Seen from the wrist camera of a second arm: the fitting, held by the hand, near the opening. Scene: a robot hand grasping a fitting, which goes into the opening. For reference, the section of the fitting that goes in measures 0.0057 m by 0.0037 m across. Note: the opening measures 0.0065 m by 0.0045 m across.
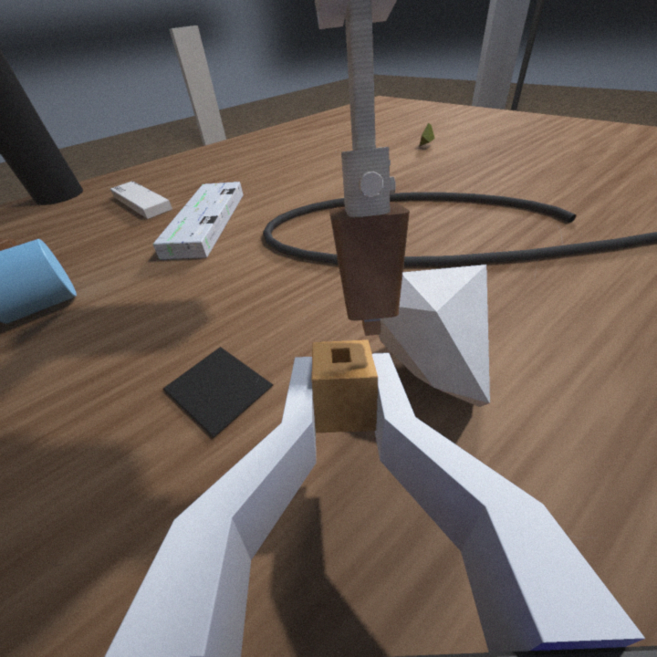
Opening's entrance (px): [340, 355]
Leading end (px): [371, 329]
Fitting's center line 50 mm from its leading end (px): [360, 76]
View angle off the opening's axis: 58°
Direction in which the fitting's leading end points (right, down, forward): [0.10, 0.89, 0.45]
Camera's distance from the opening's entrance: 8.6 cm
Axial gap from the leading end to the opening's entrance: 6.8 mm
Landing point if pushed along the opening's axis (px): [370, 354]
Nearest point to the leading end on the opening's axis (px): [340, 330]
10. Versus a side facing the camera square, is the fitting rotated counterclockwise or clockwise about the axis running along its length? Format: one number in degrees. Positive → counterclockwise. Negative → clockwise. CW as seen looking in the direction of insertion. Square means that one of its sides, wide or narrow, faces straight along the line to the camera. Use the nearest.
+7
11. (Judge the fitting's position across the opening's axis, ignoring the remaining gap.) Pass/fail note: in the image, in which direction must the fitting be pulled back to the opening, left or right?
Left
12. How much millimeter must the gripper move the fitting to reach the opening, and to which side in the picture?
7.4 mm to the left
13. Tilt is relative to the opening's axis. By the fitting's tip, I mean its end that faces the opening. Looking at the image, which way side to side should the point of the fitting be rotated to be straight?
Left
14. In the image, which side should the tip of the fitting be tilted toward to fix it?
Left
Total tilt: 3°
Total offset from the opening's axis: 7.4 mm
